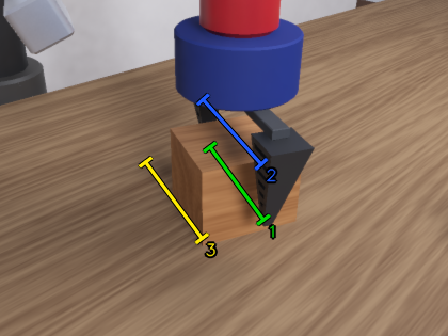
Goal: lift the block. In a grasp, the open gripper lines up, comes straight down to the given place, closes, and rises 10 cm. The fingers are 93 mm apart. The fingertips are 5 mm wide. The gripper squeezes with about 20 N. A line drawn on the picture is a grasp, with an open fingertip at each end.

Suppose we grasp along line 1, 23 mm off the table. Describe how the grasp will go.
It's held firmly, and lifts cleanly.
